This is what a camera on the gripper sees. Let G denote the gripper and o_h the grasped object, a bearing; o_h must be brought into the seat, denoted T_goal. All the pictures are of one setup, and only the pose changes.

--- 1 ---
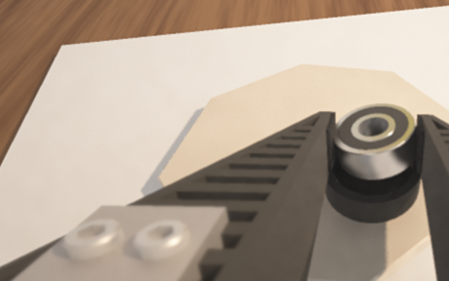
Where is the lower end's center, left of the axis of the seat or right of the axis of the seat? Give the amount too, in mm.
1.9 mm right
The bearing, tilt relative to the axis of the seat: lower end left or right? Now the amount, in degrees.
10 deg right
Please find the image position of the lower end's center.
(378, 151)

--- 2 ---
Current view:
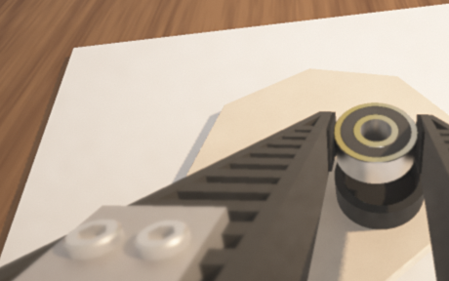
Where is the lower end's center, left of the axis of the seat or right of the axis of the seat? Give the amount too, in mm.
2.5 mm left
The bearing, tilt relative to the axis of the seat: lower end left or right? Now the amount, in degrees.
0 deg
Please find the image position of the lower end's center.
(375, 151)

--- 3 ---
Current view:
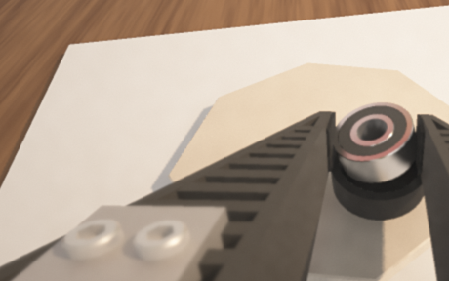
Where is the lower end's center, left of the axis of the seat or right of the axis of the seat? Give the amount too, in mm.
0.4 mm left
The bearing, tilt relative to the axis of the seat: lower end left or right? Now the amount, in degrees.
15 deg right
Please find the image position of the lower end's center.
(379, 151)

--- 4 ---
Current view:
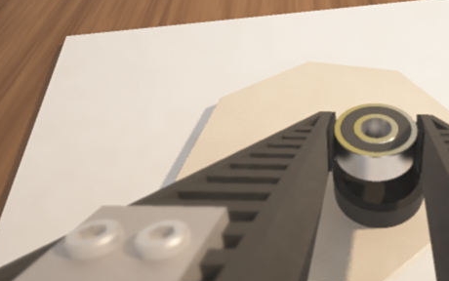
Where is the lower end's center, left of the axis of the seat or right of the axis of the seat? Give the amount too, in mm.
2.4 mm left
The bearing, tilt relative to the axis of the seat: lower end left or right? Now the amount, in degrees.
1 deg right
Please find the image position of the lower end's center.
(375, 151)

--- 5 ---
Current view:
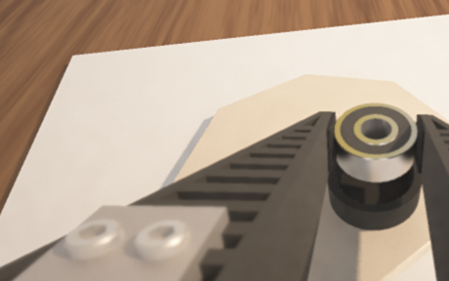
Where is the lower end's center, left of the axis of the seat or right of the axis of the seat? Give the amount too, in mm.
0.0 mm
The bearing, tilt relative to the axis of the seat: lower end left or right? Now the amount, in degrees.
0 deg
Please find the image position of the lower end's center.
(375, 151)

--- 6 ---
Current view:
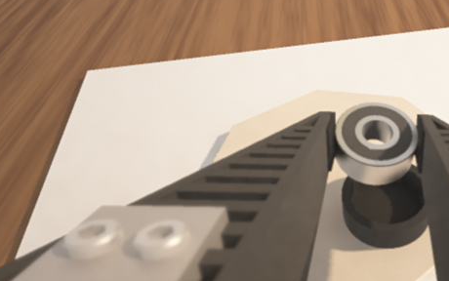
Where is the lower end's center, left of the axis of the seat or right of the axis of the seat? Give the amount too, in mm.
5.7 mm left
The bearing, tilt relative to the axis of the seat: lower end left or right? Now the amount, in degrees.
5 deg left
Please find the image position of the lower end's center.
(374, 151)

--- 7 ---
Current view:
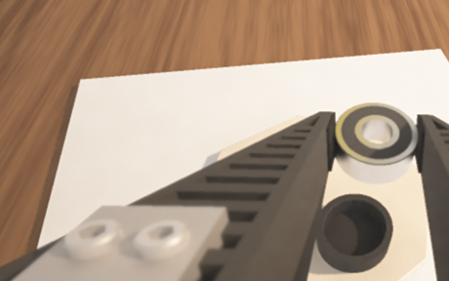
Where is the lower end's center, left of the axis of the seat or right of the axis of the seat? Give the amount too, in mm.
3.6 mm right
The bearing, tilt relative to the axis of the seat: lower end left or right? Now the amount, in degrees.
0 deg
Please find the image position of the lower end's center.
(374, 151)

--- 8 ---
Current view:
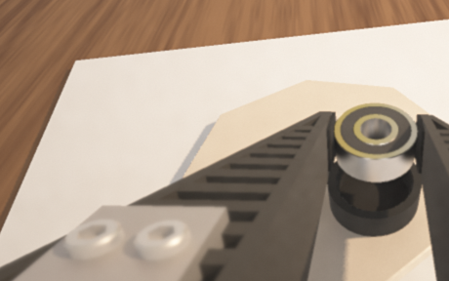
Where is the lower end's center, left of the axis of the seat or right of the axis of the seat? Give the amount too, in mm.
0.0 mm
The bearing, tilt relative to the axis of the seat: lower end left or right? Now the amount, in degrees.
0 deg
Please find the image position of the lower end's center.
(375, 151)
